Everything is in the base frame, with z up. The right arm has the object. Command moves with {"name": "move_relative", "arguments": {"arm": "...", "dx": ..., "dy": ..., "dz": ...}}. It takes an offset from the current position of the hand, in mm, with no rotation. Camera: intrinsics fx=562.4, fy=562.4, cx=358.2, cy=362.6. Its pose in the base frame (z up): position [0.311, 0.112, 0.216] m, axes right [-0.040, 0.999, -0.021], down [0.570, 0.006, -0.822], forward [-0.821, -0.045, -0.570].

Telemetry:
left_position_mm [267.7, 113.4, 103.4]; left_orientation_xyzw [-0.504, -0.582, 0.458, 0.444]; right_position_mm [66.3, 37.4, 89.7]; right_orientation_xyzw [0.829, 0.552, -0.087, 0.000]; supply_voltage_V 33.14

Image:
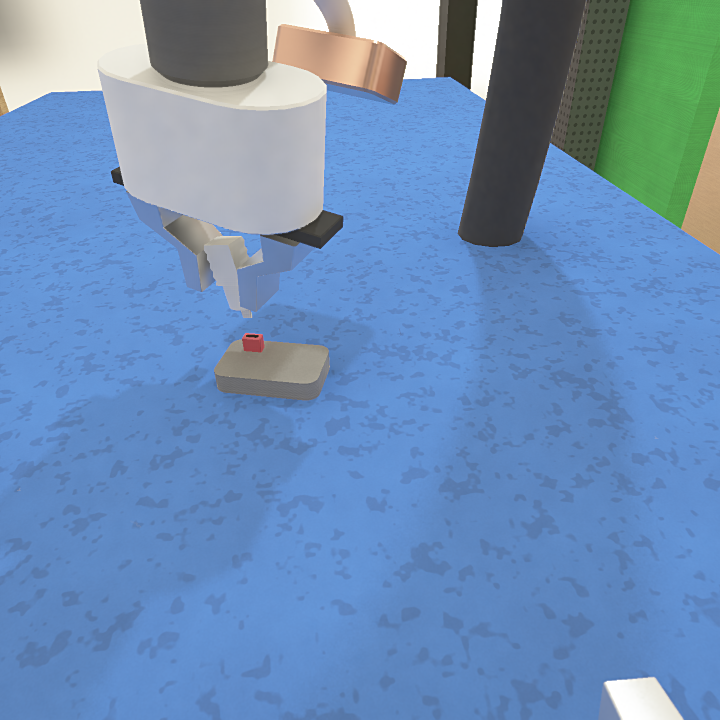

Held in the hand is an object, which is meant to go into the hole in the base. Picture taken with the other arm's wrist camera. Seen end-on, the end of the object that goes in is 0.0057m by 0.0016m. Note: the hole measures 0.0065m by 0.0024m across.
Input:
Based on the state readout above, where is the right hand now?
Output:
[66.3, 37.4, 89.7]
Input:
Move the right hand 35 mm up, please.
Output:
{"name": "move_relative", "arguments": {"arm": "right", "dx": 0.0, "dy": 0.0, "dz": 35.0}}
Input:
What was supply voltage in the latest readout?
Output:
33.14 V
